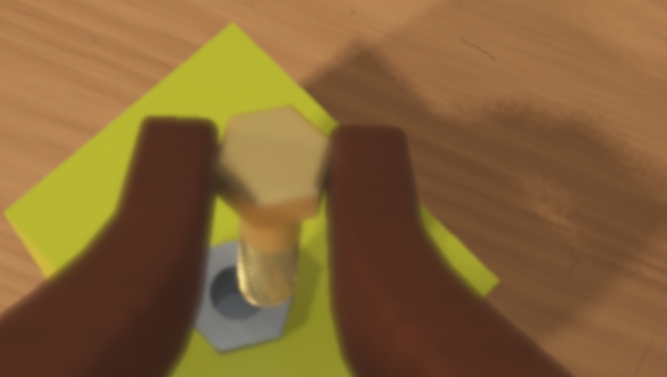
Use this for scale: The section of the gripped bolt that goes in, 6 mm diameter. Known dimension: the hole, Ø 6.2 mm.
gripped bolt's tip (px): [267, 282]
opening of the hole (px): [238, 292]
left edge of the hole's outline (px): [209, 291]
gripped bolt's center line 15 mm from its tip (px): [271, 206]
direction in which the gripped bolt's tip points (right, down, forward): [-0.08, 0.54, 0.84]
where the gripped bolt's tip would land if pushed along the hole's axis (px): [265, 302]
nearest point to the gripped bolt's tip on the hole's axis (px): [238, 271]
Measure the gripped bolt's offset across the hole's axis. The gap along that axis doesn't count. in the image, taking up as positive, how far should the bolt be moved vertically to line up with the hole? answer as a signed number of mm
+1 mm
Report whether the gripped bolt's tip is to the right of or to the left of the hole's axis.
right
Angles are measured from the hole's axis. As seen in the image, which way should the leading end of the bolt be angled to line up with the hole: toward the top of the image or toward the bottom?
top
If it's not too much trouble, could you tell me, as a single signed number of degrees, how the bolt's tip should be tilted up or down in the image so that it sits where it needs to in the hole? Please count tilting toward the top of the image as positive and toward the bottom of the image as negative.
+13.5°
